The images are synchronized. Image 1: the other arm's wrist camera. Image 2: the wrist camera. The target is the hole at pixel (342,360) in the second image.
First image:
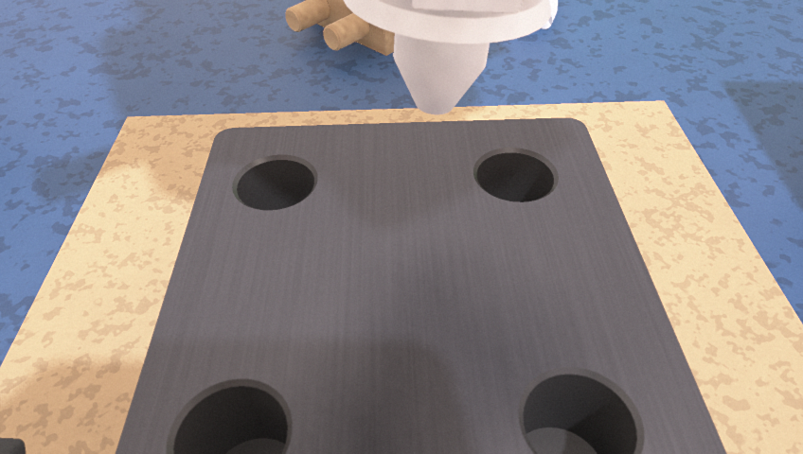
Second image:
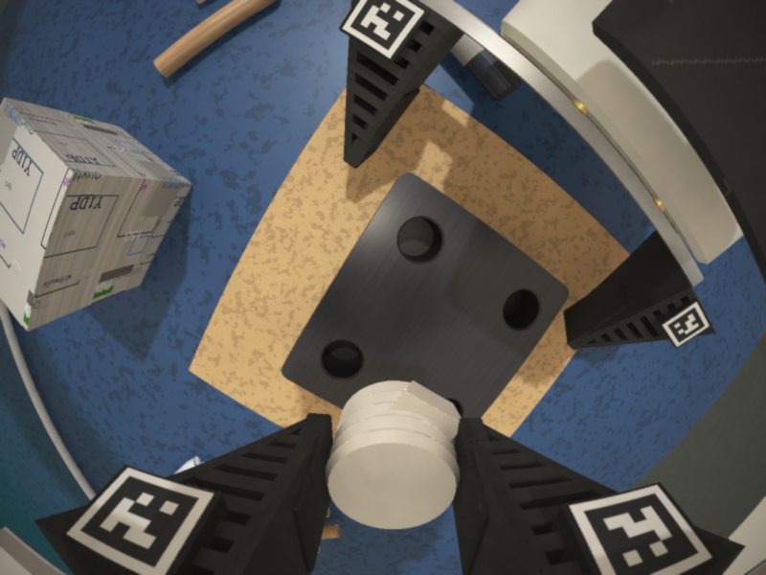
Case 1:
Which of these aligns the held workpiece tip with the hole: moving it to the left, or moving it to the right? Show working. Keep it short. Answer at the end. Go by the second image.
Tip at x=395, y=396, hole at x=342, y=360
Gap along the axis ≈ 20.0 mm
Pushed straight in, it lands at x=391, y=368
Its miss has a component of 49.1 px to the right
Scale that way ≈ 2.86 px/mm
Offset = 49.1 / 2.86 = 17.2 mm
So: Left

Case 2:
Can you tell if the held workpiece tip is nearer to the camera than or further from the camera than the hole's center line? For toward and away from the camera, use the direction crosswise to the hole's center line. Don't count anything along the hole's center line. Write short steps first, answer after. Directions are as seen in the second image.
The second image: tip at x=395, y=396, hole at x=342, y=360
The first image: tip at x=434, y=104, hole at x=515, y=173
Let g be the gap along the axis, d the offset away from the second image's camera, and s the offset to the right in the second image
s ≈ 17.2 mm
In the second image it looks 8.4 mm out along the axis: 0.41 g + 0.9 d - 0.15 s = 8.4
In the first image it looks 8.7 mm out along the axis: 0.77 g + 0.43 d - 0.47 s = 8.7
Solving: g = 20.1 mm, d = 3.0 mm
So: Further

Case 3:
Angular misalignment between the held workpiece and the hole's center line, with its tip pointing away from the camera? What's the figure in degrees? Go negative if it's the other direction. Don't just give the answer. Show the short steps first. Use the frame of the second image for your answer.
Tip at x=395, y=396
30 mm back along its center line: x=393, y=461
If it were straight, that would be at x=405, y=460
The difference has a component of 0.2 px further from the camera
At about 3.24 px/mm, that's 0.2 / 3.24 = 0.1 mm
Its back end leans asin(0.1 / 30) = 0° that way
So: 0

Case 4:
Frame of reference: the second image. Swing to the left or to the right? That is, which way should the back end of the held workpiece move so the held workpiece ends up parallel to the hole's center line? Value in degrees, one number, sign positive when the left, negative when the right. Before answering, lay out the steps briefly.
Tip at x=395, y=396
30 mm back along its center line: x=393, y=461
If it were straight, that would be at x=405, y=460
The difference has a component of 12.1 px to the left
At about 4.41 px/mm, that's 12.1 / 4.41 = 2.7 mm
Its back end leans asin(2.7 / 30) = 5° that way, so its tip points to the right
So: -5

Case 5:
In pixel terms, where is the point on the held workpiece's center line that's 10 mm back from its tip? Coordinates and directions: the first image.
x=441, y=44

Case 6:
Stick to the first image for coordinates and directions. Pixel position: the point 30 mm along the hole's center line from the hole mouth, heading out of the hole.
x=540, y=21

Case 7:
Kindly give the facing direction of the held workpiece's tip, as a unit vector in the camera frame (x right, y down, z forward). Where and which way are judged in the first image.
[-0.06, 0.74, 0.67]

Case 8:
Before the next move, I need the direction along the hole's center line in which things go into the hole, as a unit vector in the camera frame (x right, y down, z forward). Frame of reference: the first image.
[0.01, 0.70, 0.71]

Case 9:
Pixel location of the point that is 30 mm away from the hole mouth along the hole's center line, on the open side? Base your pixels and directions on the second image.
x=335, y=405

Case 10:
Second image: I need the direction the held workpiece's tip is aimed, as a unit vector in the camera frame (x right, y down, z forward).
[0.05, -0.21, 0.98]

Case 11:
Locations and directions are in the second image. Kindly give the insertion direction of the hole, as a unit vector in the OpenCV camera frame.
[-0.04, -0.21, 0.98]

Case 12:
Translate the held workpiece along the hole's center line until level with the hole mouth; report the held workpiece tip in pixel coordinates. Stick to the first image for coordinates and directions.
x=431, y=199
